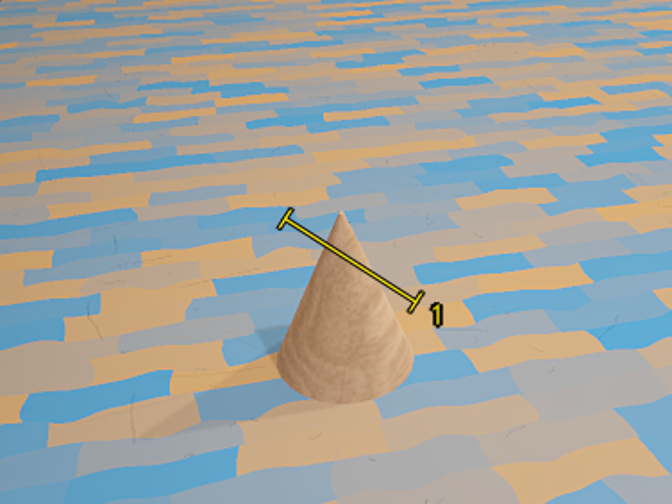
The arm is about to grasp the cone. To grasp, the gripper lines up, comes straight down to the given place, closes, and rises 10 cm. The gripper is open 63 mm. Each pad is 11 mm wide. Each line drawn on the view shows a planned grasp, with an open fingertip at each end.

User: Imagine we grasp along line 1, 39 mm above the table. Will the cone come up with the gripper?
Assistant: Yes
